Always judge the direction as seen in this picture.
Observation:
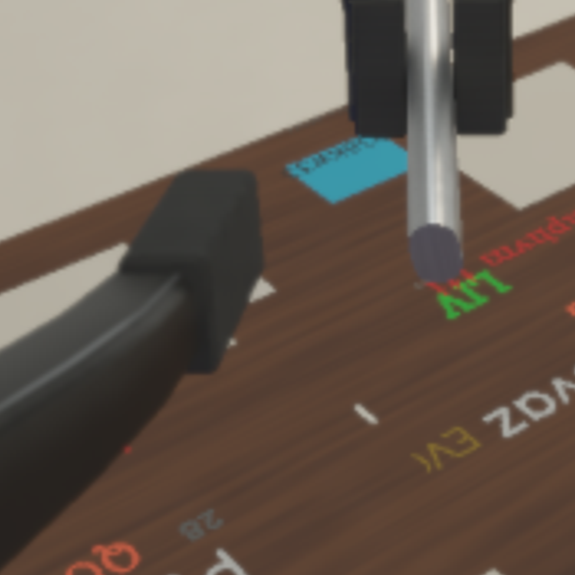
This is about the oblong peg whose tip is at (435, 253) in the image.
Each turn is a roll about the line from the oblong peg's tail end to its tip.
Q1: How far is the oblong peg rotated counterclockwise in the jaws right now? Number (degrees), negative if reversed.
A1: 9.6
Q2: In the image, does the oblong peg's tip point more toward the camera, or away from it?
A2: toward
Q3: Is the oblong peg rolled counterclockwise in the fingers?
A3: yes
